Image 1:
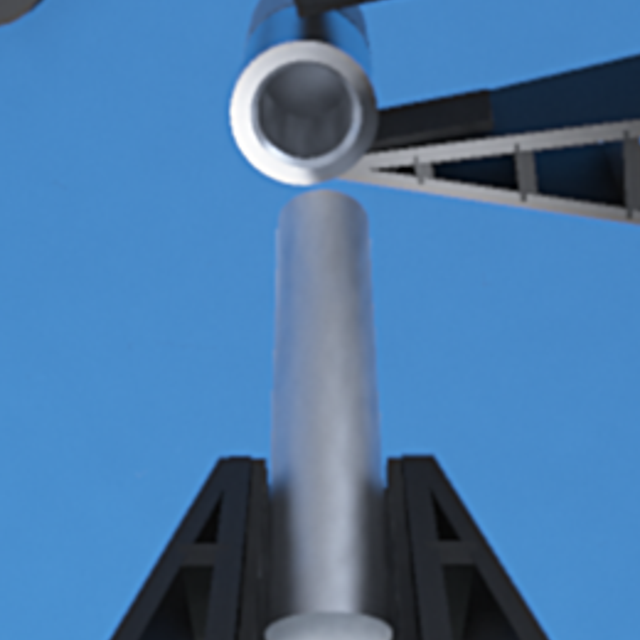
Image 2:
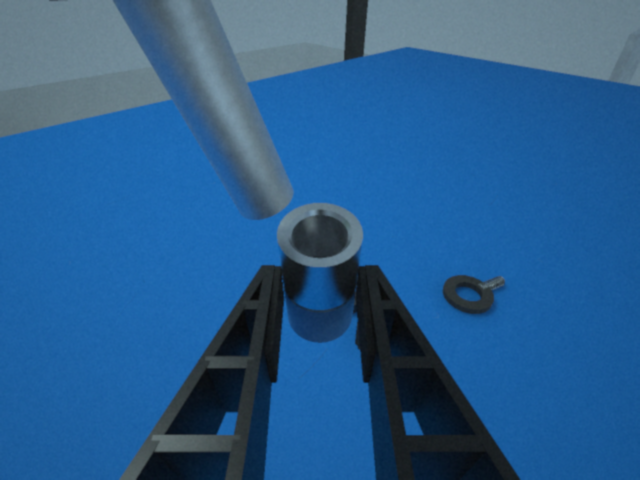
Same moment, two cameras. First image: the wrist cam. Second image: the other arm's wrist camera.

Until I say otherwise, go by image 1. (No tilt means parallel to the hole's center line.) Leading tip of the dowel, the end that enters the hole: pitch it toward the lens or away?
Away

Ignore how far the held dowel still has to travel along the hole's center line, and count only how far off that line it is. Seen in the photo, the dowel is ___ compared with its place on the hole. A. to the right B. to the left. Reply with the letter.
A

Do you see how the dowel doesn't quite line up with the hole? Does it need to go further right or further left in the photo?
It needs to go further left.

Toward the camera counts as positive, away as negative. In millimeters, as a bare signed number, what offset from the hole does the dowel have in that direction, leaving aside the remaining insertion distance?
-12.6

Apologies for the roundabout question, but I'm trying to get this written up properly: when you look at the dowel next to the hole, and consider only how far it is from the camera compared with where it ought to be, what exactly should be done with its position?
Move it closer to the camera
